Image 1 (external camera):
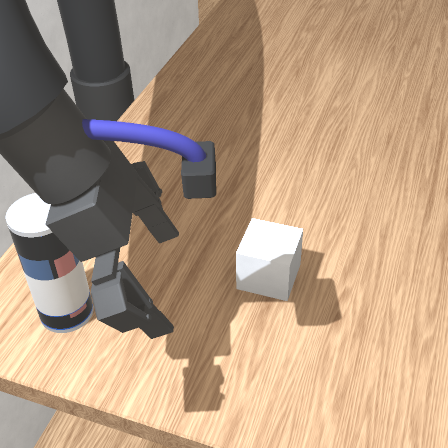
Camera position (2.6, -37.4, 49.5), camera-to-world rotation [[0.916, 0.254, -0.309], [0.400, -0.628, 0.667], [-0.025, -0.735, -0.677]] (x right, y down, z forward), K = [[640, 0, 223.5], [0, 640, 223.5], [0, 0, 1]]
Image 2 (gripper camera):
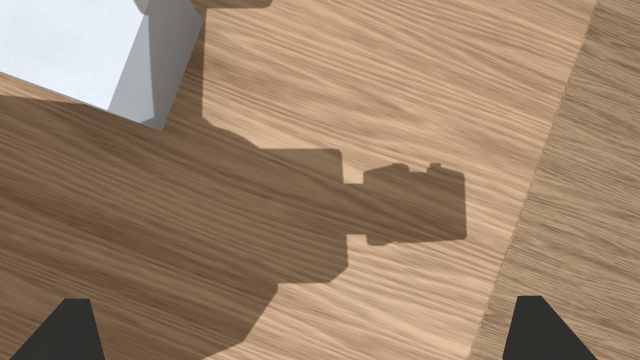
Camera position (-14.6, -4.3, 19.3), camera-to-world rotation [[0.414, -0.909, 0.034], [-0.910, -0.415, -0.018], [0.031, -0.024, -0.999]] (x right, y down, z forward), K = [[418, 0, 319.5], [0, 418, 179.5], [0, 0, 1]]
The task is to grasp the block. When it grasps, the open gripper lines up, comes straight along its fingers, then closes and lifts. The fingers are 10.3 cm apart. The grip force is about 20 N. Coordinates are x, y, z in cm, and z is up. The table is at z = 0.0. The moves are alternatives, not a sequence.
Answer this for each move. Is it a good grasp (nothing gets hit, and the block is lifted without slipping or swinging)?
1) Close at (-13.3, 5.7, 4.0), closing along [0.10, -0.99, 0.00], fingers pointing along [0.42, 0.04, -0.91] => Yes.
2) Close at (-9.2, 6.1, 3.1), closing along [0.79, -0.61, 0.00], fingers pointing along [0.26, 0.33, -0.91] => No.
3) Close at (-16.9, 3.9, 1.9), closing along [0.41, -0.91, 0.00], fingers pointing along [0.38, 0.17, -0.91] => No.
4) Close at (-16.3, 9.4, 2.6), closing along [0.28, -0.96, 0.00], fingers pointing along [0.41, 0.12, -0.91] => No.
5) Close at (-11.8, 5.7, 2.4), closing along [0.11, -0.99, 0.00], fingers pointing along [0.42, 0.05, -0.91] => Yes.
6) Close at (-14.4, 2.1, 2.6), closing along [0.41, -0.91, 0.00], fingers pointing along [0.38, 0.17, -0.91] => No.
